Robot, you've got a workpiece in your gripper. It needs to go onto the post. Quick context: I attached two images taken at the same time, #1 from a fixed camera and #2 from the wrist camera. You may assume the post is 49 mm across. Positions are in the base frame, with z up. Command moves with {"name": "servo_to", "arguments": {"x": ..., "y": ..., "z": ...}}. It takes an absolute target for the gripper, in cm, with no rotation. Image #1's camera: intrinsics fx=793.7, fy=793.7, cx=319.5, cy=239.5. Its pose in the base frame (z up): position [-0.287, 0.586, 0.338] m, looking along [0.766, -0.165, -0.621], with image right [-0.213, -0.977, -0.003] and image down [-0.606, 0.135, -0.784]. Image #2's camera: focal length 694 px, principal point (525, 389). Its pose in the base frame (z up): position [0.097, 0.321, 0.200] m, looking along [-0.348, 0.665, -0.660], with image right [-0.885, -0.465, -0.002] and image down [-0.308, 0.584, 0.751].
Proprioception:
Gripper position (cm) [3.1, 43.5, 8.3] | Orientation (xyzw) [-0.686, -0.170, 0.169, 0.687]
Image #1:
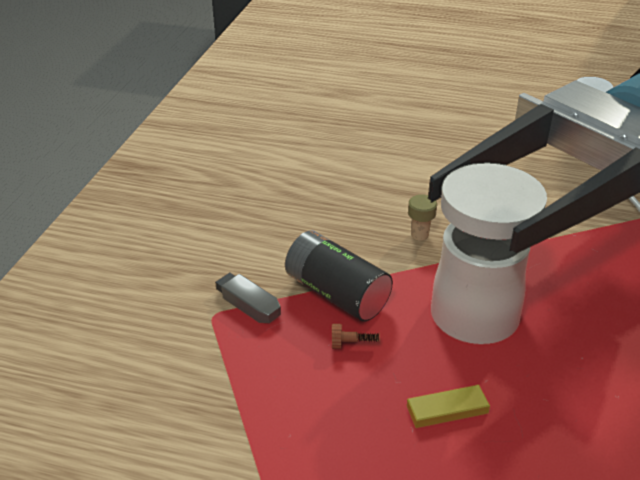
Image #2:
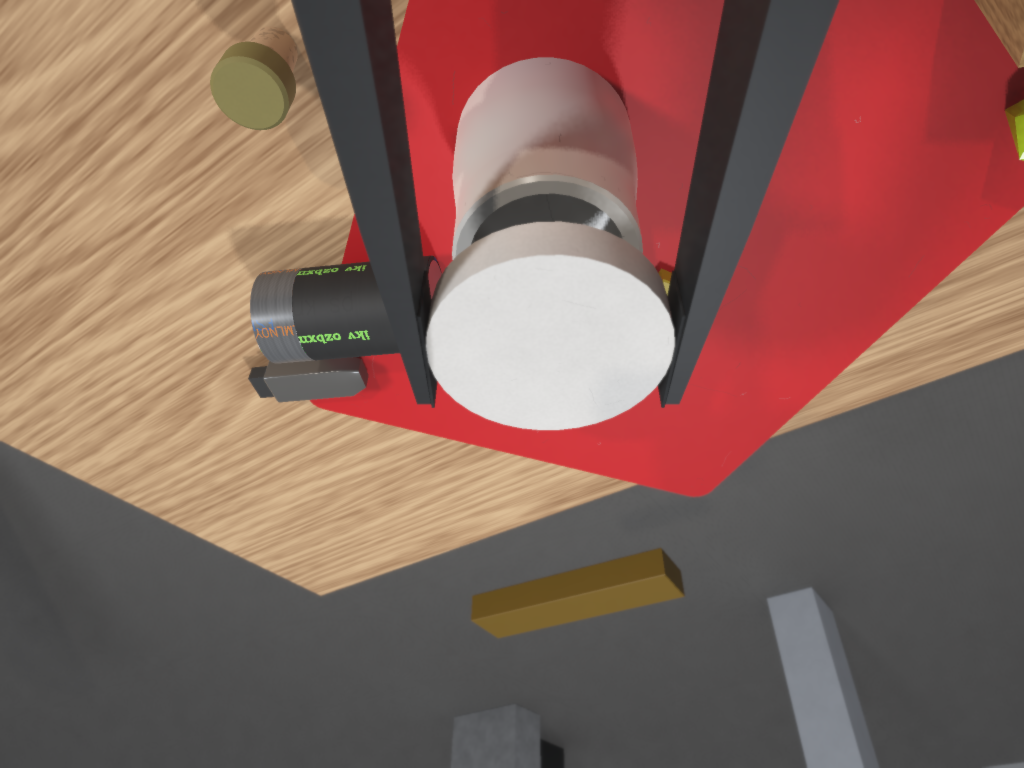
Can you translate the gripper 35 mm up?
{"name": "servo_to", "arguments": {"x": 3.1, "y": 43.5, "z": 11.8}}
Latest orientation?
[-0.686, -0.170, 0.169, 0.687]
